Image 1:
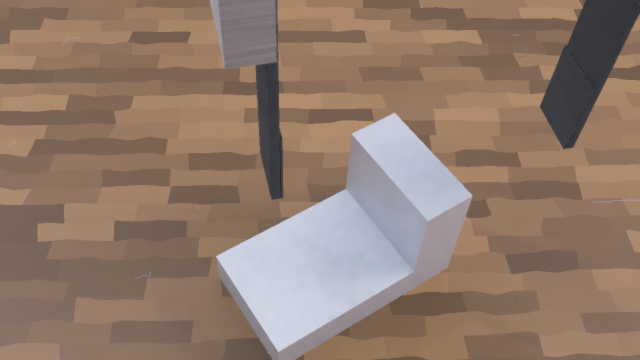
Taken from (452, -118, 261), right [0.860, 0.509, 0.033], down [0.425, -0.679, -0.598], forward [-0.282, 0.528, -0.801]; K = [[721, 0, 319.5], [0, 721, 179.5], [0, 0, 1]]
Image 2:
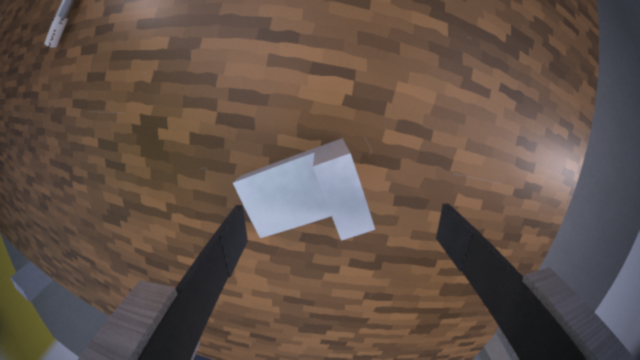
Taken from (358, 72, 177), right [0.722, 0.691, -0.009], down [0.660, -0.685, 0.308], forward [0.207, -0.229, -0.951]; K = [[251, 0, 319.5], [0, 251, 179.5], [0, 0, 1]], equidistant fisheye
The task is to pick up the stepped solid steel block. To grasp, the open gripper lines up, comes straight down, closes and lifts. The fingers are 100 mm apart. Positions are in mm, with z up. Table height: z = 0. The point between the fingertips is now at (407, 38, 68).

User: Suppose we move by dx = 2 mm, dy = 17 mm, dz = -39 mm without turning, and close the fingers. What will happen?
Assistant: It's held firmly, and lifts cleanly.

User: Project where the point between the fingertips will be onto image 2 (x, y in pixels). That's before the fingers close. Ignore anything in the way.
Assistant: (362, 179)

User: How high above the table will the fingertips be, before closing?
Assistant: 29 mm
